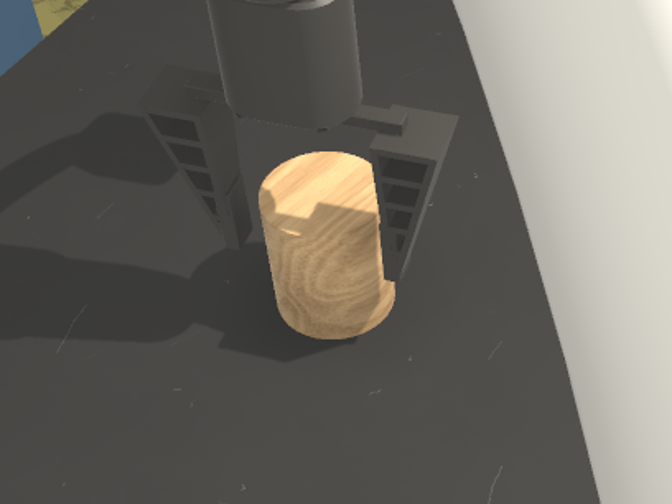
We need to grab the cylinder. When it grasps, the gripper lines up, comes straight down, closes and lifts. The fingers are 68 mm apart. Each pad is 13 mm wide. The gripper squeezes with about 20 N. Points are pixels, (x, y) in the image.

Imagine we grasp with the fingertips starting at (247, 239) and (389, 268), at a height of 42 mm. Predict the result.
It's held firmly, and lifts cleanly.
